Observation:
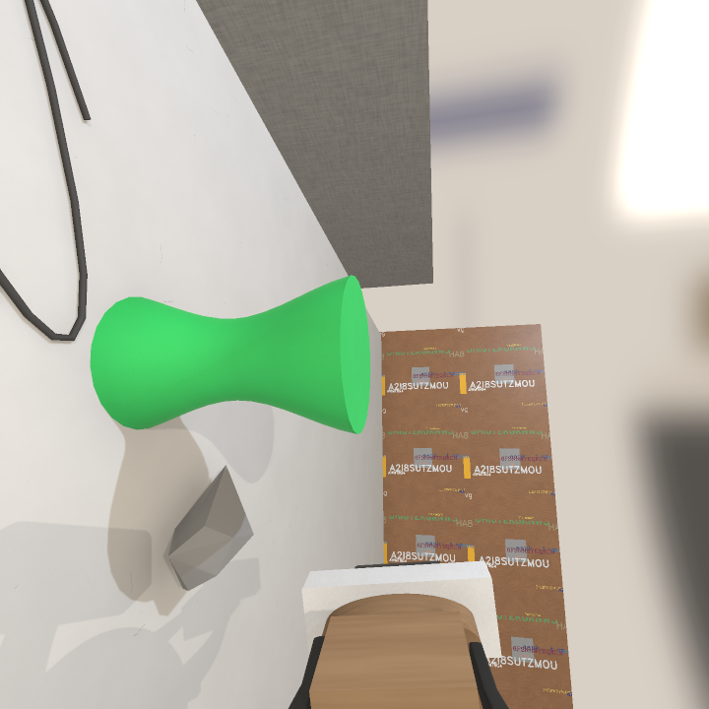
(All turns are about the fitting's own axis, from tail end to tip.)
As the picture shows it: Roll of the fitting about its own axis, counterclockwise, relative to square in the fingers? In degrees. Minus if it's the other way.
5.0

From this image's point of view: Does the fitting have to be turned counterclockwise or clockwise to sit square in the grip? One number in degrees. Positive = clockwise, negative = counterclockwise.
5.0
